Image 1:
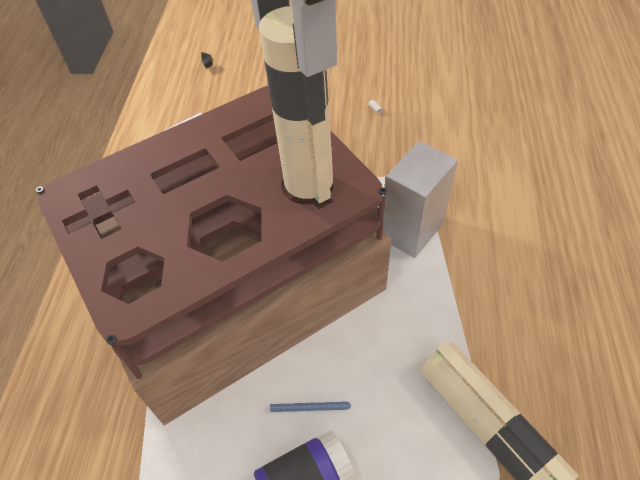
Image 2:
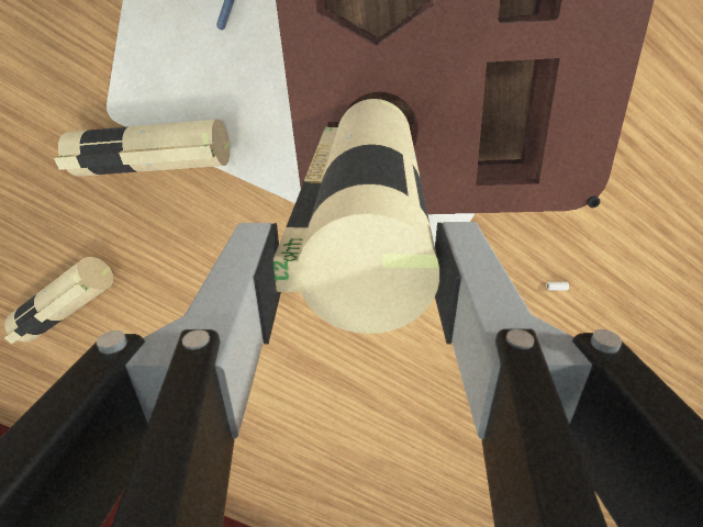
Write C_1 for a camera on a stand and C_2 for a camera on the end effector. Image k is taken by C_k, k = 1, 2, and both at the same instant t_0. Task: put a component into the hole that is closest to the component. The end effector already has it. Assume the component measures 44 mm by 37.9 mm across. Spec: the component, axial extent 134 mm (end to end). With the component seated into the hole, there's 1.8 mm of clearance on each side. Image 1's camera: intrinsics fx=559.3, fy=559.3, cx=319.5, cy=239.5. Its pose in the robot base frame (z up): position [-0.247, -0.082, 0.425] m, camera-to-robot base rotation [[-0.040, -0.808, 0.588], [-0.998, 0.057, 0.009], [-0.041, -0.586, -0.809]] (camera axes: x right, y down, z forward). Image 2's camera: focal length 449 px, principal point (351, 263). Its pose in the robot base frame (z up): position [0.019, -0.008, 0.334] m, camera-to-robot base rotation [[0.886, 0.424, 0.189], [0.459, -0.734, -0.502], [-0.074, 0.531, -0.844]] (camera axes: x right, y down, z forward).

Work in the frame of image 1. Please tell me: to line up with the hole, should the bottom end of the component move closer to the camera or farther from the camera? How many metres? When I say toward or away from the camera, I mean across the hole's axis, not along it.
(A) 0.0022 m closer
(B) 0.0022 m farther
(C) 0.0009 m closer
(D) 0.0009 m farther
B

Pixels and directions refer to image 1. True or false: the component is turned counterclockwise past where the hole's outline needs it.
False

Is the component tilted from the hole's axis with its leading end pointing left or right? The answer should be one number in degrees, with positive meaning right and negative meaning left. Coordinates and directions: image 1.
1

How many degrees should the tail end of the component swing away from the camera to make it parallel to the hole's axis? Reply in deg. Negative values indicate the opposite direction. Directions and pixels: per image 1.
-1
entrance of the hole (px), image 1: (307, 184)
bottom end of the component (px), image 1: (308, 180)
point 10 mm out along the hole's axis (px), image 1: (306, 175)
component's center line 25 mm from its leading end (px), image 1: (306, 157)
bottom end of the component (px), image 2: (373, 136)
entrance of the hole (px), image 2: (378, 132)
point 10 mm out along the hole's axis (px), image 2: (378, 138)
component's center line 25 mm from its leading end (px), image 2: (372, 151)
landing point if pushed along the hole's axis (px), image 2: (374, 133)
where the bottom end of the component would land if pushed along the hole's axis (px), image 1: (309, 186)

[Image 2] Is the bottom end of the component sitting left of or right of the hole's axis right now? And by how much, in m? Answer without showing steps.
0.0025 m left

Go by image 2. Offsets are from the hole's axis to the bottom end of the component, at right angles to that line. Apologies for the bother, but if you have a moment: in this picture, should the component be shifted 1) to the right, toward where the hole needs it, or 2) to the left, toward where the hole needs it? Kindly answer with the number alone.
1
